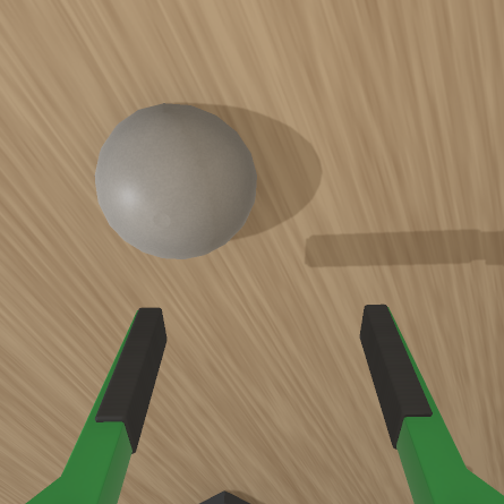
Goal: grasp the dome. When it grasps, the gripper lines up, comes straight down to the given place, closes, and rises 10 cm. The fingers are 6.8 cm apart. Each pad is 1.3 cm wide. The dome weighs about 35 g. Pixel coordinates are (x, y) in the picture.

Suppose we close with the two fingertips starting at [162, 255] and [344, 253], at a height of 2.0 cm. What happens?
A finger hits the dome on the way in.
